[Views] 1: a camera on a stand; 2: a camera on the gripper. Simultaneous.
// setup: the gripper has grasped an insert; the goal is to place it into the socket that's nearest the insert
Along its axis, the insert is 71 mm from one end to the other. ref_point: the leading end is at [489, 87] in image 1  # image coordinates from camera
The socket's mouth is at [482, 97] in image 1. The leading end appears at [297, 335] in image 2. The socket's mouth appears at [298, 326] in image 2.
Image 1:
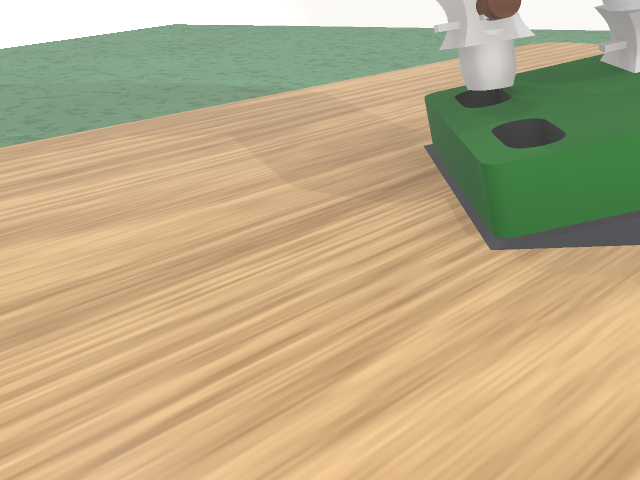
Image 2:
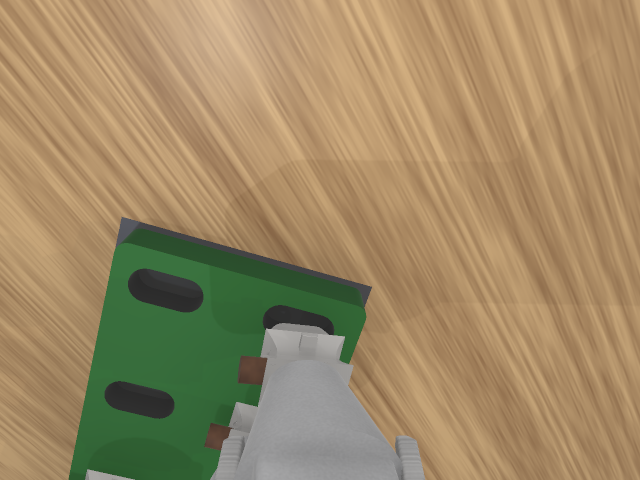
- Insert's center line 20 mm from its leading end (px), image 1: [480, 8]
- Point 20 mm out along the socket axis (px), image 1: [469, 19]
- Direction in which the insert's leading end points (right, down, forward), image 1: [0.16, 0.97, 0.21]
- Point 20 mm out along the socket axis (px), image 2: [298, 358]
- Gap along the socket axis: 1.9 mm
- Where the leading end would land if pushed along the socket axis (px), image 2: [297, 332]
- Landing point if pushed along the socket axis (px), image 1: [491, 94]
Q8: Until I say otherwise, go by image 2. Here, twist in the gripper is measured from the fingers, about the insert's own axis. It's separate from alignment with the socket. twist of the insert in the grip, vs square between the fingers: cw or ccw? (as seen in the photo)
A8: cw
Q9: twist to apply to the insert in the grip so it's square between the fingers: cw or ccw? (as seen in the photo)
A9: ccw
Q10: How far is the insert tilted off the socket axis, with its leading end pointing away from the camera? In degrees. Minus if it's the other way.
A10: -5
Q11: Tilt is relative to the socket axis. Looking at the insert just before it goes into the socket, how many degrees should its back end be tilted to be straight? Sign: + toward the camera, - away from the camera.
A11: +5°
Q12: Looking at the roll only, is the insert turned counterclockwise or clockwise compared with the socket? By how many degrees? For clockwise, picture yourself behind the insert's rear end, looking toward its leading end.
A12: Counterclockwise, 6°
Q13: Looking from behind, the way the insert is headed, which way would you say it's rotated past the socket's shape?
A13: Counterclockwise.
